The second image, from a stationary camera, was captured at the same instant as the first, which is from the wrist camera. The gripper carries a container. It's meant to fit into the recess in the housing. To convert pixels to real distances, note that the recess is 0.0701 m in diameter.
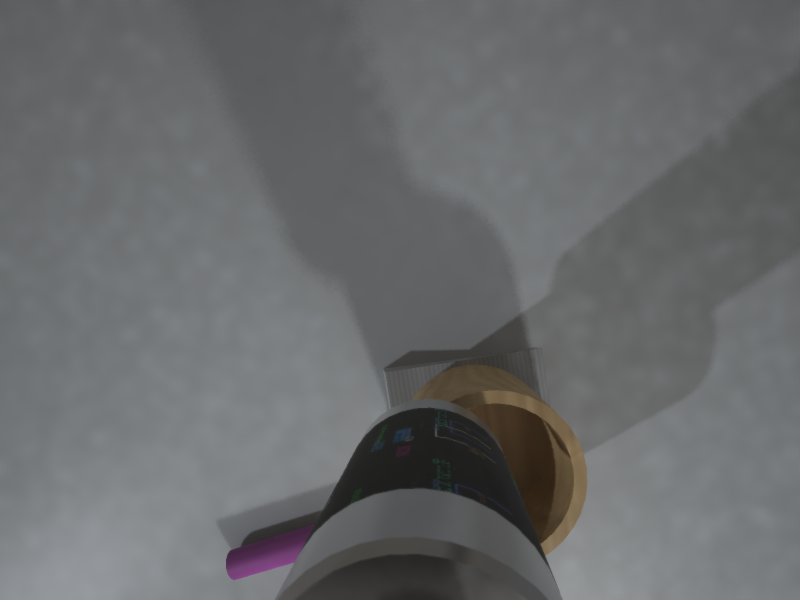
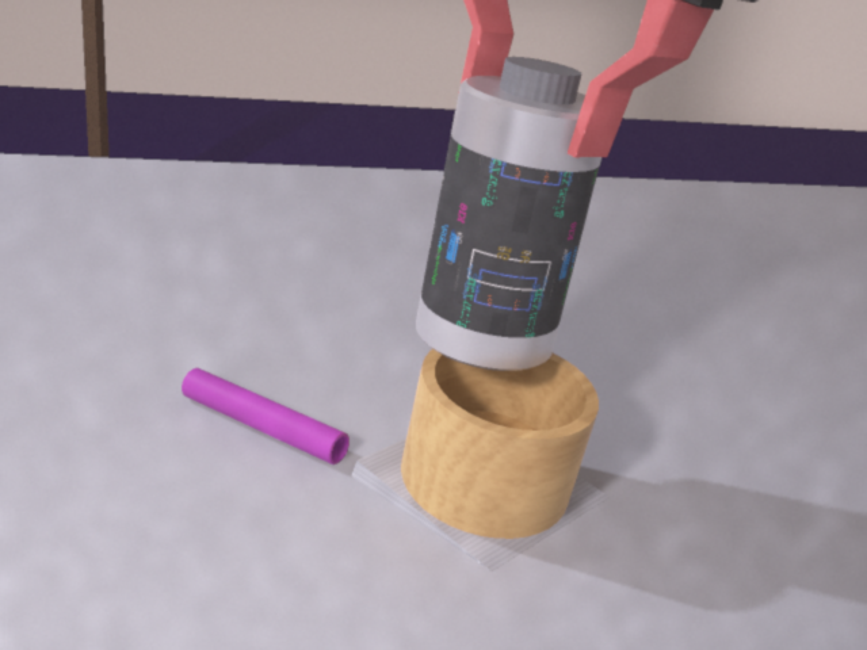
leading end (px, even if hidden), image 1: [429, 474]
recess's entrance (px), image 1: [494, 481]
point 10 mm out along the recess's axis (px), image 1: [499, 492]
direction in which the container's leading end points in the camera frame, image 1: [0.08, -0.01, 1.00]
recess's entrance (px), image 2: [510, 383]
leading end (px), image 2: [483, 339]
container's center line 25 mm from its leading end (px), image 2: [493, 291]
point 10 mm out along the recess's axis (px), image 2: [515, 364]
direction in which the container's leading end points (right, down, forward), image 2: [-0.17, 0.90, 0.40]
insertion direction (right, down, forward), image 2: [-0.18, 0.86, 0.48]
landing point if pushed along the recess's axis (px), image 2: [480, 348]
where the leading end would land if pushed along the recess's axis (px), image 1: [428, 469]
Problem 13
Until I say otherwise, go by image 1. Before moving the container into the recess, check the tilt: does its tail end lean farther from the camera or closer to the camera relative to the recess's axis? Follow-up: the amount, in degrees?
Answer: 4° closer
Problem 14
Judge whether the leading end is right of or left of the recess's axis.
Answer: left
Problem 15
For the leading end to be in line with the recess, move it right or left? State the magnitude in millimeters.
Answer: 26.2 mm right
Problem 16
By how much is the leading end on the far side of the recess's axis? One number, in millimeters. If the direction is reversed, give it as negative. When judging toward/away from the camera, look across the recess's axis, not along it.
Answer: -13.3
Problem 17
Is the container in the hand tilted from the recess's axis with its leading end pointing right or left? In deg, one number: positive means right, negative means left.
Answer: 3
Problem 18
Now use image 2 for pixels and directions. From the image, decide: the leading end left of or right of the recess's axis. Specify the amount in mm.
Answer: 17.2 mm left
